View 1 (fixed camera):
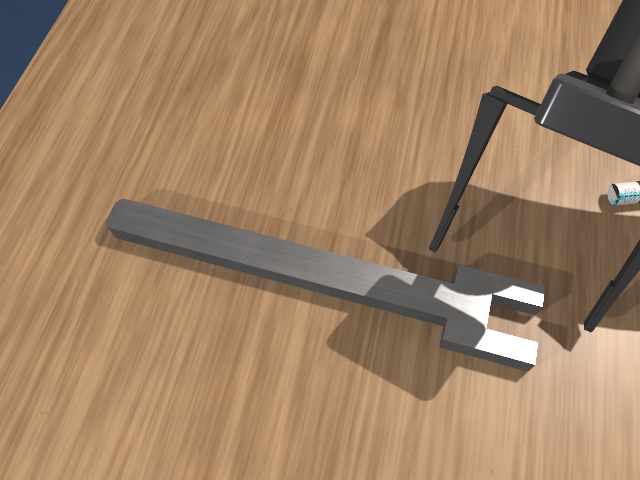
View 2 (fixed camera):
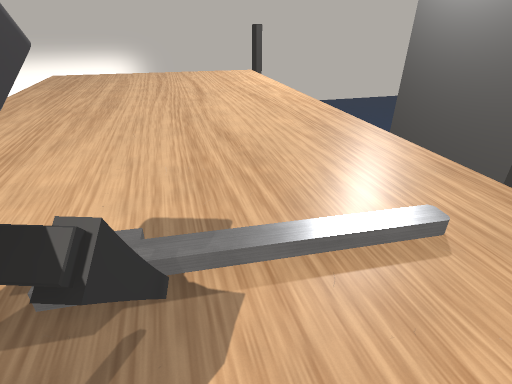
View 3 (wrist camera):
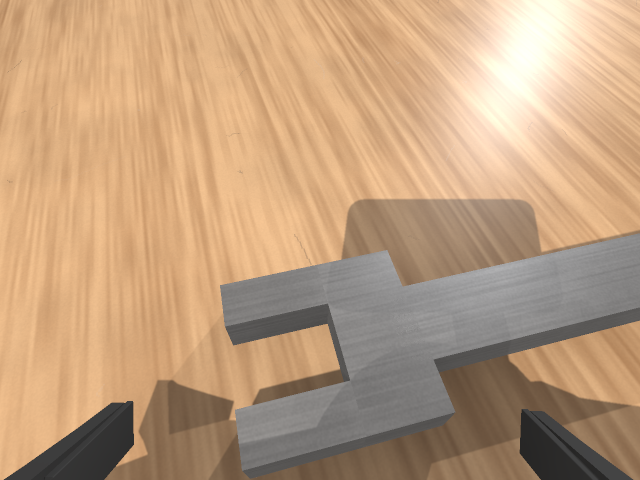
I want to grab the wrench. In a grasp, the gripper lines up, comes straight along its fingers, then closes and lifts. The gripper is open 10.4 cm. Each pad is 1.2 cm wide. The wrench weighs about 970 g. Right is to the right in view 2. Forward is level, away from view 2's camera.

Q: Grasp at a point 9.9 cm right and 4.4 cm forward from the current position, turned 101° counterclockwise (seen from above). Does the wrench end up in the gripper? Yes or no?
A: Yes
